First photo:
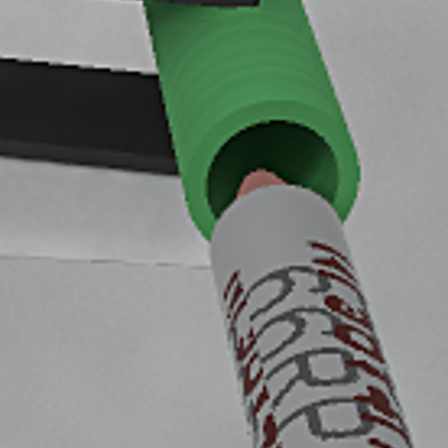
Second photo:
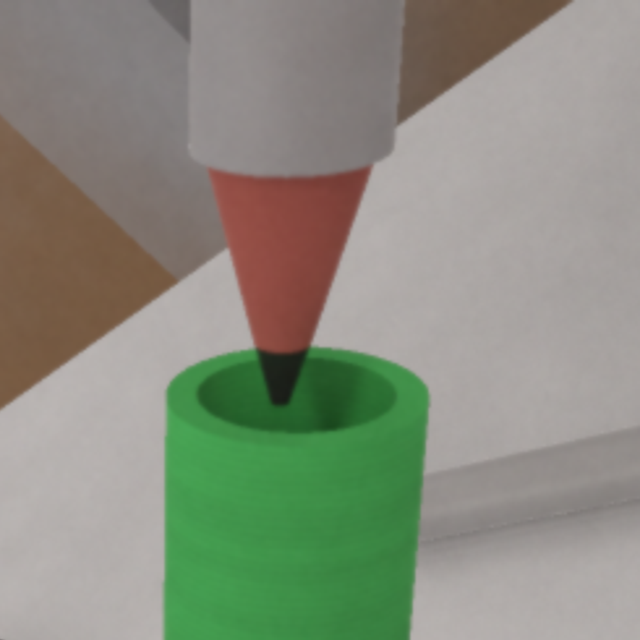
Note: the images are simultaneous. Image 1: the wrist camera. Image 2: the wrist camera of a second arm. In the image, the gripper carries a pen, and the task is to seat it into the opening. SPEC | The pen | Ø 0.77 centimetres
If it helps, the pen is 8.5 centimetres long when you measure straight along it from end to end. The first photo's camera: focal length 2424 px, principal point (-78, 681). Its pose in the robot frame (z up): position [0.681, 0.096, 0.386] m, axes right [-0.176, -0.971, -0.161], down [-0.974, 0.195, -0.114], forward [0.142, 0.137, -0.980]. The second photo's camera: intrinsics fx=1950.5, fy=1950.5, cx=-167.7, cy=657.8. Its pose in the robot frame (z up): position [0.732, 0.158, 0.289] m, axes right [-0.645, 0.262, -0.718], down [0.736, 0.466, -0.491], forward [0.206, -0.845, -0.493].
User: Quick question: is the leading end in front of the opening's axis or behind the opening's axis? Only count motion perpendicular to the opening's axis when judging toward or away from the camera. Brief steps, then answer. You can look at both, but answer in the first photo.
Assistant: The first photo: leading end at (255, 170), opening at (272, 183)
The second photo: leading end at (280, 402), opening at (295, 393)
Let g be the gap along the axis, d the offset away from the first photo's camera, and s the offset to the right in the first photo
s ≈ -0.8 mm
In the first photo it looks -1.1 mm out along the axis: 0.43 g + 0.9 d + 0.01 s = -1.1
In the second photo it looks -0.4 mm out along the axis: 0.92 g + 0.21 d + 0.32 s = -0.4
Solving: g = 0.1 mm, d = -1.3 mm
=> In front
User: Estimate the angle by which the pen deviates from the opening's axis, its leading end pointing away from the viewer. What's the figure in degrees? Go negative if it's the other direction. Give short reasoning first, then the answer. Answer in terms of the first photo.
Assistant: Leading end at (255, 170)
30 mm back along its center line: (323, 415)
If it were straight, that would be at (323, 415)
The difference has a component of 0.0 px toward the viewer
At about 16.79 px/mm, that's 0.0 / 16.79 = 0.0 mm
Its back end leans asin(0.0 / 30) = 0° that way
=> 0
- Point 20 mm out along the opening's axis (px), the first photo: (316, 337)
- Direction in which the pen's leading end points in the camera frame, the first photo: [0.00, -0.59, 0.81]
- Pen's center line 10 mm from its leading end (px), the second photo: (289, 162)
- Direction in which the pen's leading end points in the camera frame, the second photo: [0.08, 0.86, 0.50]
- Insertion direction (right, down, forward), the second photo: [0.08, 0.86, 0.50]
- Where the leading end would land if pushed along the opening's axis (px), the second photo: (280, 405)
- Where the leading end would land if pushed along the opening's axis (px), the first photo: (254, 169)
